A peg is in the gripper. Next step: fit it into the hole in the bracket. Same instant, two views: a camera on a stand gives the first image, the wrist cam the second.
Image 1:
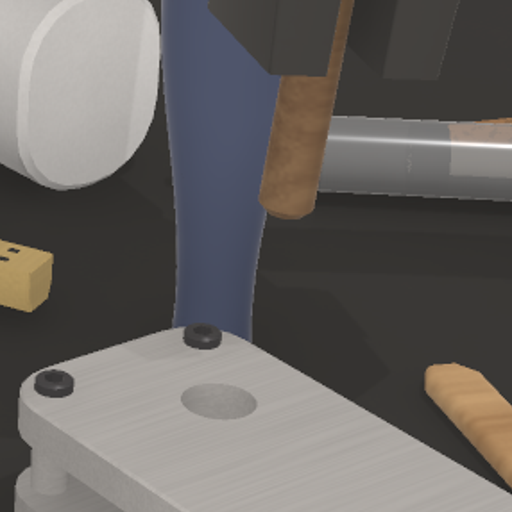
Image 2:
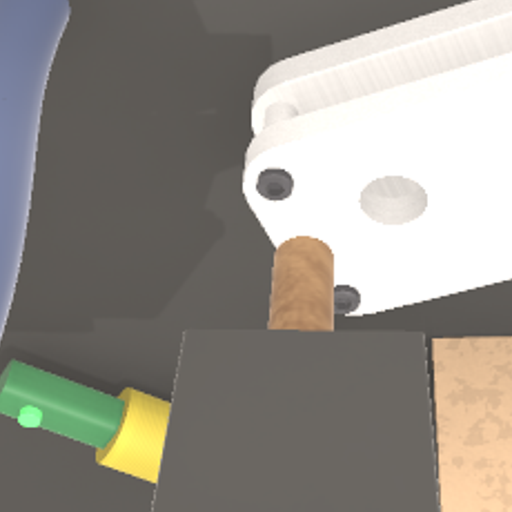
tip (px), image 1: (284, 211)
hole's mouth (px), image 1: (218, 401)
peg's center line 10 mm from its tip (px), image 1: (297, 141)
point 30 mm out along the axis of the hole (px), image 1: (235, 187)
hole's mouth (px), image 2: (393, 200)
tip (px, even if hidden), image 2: (304, 252)
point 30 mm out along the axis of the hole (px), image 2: (397, 378)
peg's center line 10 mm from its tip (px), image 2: (301, 311)
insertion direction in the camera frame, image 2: [0.04, -0.58, 0.81]
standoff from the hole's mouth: 21 mm
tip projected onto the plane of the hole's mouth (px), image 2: (311, 138)
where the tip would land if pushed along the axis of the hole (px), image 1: (272, 353)

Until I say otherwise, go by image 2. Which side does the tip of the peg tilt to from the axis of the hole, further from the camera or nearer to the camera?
further

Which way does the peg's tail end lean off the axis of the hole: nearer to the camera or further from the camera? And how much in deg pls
6° nearer

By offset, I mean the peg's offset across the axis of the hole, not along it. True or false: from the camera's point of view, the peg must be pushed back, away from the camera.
True

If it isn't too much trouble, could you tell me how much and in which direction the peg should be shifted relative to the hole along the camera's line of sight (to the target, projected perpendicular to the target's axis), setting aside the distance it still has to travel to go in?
11 mm away from the camera

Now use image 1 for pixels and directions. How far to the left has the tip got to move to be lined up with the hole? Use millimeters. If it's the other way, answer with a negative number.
6

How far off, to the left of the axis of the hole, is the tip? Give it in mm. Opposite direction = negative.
-6
